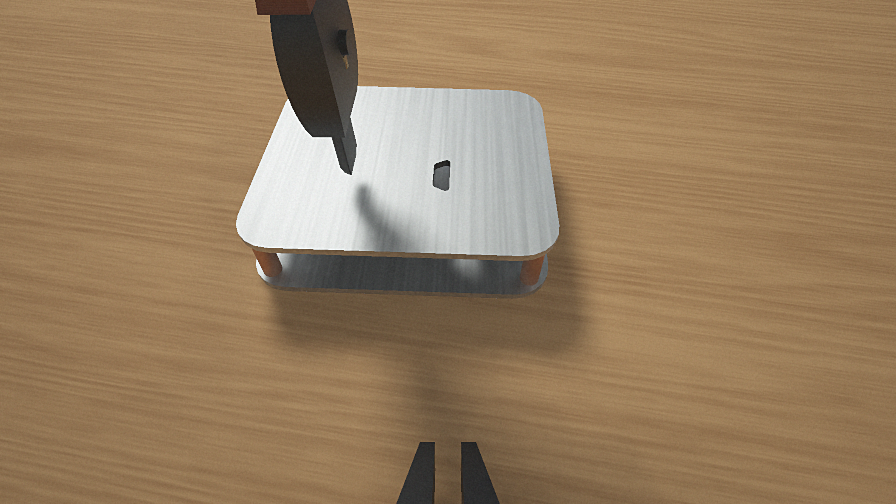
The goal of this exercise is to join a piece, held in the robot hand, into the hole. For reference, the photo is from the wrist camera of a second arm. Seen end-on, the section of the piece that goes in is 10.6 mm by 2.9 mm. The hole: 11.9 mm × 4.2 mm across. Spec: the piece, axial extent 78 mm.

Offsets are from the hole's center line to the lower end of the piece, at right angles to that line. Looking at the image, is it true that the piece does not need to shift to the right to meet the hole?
No
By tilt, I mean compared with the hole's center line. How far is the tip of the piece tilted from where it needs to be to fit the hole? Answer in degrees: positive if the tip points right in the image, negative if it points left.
+2.6°
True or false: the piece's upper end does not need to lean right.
false
